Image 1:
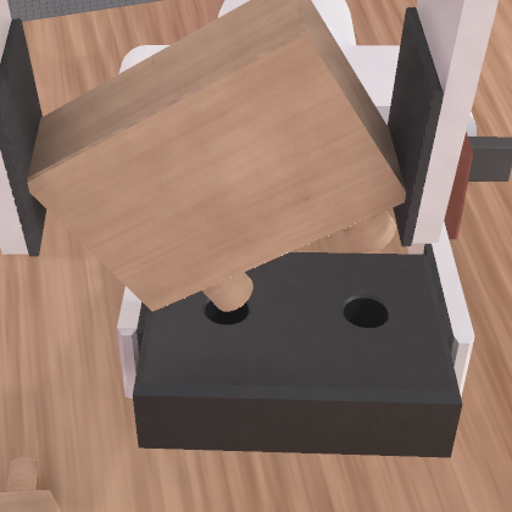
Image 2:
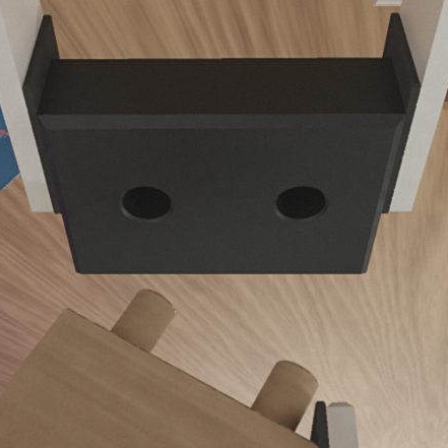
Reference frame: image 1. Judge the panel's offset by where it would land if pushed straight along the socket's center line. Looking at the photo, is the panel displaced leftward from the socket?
No
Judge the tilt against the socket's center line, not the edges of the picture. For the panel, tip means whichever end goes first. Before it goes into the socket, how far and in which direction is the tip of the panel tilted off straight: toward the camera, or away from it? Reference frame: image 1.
10° away from the camera
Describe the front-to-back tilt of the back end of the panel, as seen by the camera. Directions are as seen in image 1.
Leaning toward the camera
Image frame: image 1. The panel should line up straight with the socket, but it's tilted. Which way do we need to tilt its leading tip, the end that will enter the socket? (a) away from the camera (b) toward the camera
b
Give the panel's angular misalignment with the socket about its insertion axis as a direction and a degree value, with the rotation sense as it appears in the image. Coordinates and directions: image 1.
anticlockwise 2 deg
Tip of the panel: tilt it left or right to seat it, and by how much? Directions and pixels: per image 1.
Left by 30°
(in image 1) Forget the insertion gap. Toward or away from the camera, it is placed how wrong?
Too much toward the camera
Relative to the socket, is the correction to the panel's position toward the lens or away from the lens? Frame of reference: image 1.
Away from the lens
